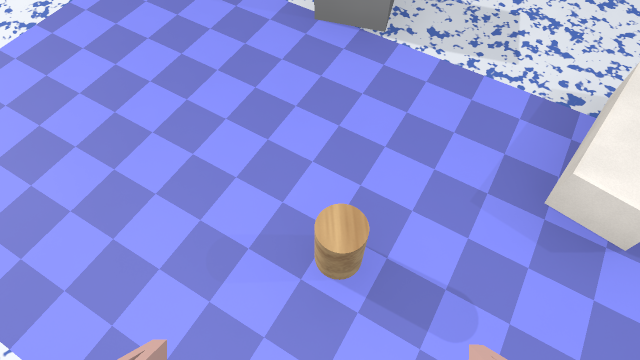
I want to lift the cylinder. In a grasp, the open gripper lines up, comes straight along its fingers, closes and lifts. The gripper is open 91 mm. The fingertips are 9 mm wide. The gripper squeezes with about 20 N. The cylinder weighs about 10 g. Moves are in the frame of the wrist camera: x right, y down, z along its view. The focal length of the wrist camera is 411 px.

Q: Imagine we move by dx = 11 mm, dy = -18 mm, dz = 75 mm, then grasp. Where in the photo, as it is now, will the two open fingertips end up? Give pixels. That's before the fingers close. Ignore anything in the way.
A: (247, 251) and (435, 254)

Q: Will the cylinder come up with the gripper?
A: Yes.

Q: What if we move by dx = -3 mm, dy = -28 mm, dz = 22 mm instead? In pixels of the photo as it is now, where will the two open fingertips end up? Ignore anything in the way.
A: (180, 250) and (436, 254)

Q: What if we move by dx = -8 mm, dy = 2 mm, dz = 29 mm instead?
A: (173, 327) and (417, 331)

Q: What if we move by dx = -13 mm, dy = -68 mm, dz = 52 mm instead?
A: (181, 145) and (394, 148)

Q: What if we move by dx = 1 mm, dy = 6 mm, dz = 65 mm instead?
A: (222, 308) and (420, 311)
